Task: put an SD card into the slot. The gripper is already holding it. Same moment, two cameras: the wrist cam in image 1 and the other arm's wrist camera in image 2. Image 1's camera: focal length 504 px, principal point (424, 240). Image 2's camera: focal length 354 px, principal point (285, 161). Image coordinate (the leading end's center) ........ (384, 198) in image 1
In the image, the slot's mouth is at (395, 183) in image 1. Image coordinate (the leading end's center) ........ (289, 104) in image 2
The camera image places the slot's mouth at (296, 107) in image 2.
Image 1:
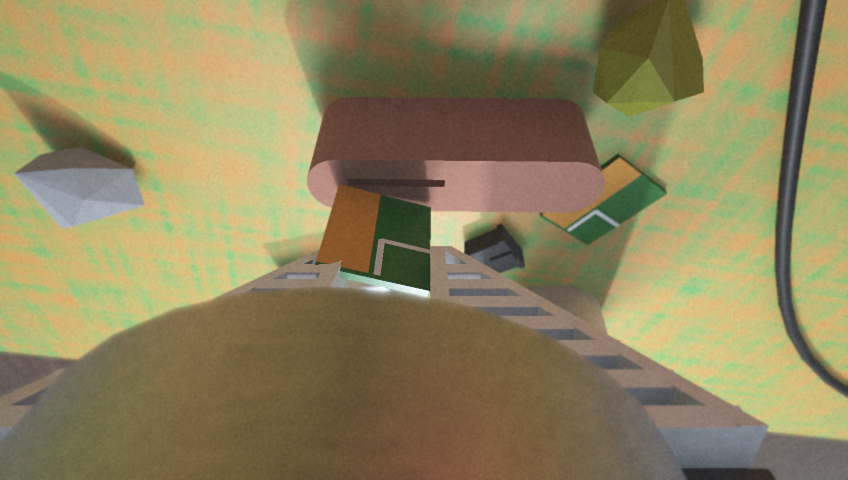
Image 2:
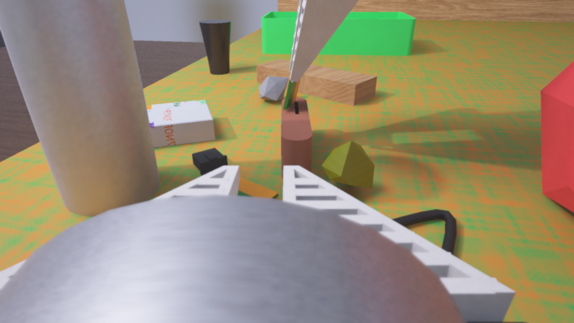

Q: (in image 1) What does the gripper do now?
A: Swing the SD card's rear end 12 degrees away from the viewer, pivoting on its leading end. Roll it 16 degrees anticlockwise, as seen from its rear end. Move the SD card 2.4 mm to the right and 5.0 mm toward the viewer. Then slide it straight in.

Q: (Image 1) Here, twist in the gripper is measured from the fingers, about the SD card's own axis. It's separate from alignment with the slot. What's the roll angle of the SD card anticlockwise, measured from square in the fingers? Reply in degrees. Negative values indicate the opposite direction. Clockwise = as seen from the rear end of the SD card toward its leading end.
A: -16
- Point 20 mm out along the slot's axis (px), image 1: (390, 243)
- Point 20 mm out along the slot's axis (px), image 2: (296, 77)
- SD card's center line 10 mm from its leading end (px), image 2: (292, 90)
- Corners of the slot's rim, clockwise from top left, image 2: (294, 101), (297, 101), (299, 114), (295, 114)
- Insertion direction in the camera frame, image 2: [0.00, 0.88, 0.47]
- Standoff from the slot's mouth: 0.9 mm
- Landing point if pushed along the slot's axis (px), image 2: (289, 106)
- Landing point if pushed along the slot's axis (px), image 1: (384, 196)
